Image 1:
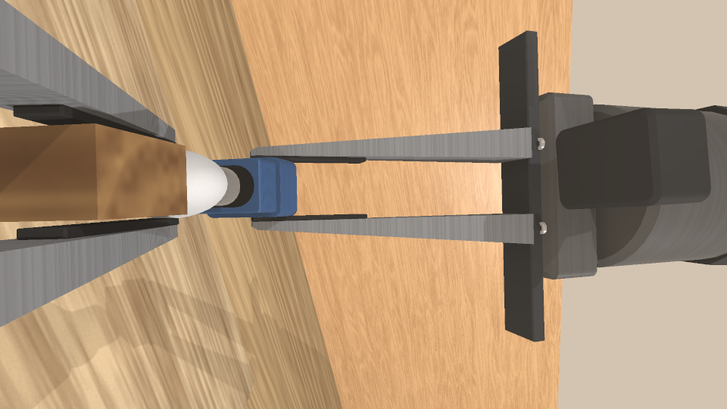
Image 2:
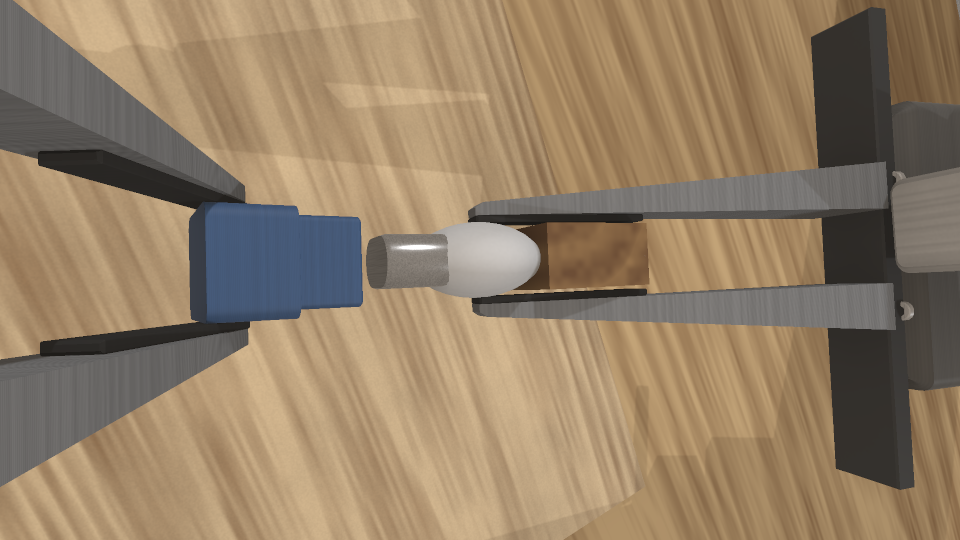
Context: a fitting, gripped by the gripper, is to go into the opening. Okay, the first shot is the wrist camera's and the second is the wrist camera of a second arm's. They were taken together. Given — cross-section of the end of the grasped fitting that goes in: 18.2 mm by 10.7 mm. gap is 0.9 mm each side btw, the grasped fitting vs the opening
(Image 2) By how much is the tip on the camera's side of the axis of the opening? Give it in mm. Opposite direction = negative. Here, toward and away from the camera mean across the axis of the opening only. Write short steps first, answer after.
Image 2: tip at x=376, y=262, opening at x=341, y=264
Image 1: tip at x=210, y=186, opening at x=223, y=186
Let g be the gap along the axis, d the offset away from image 2's camera, and s the offset downward in image 2
s ≈ -0.4 mm
In image 2 it looks 6.7 mm out along the axis: 0.95 g - 0.31 d = 6.7
In image 1 it looks 3.5 mm out along the axis: 0.51 g + 0.85 d + 0.13 s = 3.5
Solving: g = 7.0 mm, d = 0.0 mm
Answer: 0.0
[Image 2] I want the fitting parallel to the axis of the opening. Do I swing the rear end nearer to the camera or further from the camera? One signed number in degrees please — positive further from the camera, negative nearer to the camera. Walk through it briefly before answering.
Tip at x=376, y=262
50 mm back along its center line: x=584, y=257
If it were straight, that would be at x=568, y=261
The difference has a component of 17.4 px nearer to the camera
At about 2.75 px/mm, that's 17.4 / 2.75 = 6.3 mm
Its rear end leans asin(6.3 / 50) = 7° that way, so its tip points further from the camera
Answer: 7
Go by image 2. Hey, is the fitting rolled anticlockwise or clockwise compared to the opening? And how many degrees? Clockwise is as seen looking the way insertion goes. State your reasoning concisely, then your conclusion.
Across its tip, its midline runs from x=375, y=237 to x=377, y=287
Matched to the opening, that would run from x=375, y=237 to x=377, y=287
So it's rolled about 0°
Answer: 0°
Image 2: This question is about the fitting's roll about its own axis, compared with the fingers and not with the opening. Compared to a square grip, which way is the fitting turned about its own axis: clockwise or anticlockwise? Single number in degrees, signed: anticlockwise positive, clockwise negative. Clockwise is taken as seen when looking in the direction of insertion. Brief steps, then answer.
Across its tip, its midline runs from x=375, y=237 to x=377, y=287
Square in the fingers, that would run from x=375, y=237 to x=377, y=287
So it's rolled about 0°
Answer: 0
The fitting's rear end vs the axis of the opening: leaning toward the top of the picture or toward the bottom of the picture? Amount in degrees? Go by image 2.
Up, 1°
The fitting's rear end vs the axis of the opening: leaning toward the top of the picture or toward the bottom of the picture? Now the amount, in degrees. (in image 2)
Up, 1°
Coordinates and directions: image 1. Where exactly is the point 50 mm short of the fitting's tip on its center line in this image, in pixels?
x=79, y=177
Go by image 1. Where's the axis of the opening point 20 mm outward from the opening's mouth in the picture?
x=181, y=183
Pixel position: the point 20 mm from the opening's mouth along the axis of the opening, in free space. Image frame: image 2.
x=433, y=263
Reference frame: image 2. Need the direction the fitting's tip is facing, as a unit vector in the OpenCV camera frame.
[-0.91, 0.03, -0.41]
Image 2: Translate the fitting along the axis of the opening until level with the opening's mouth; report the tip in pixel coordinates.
x=341, y=262
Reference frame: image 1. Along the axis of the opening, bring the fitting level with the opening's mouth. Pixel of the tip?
x=223, y=187
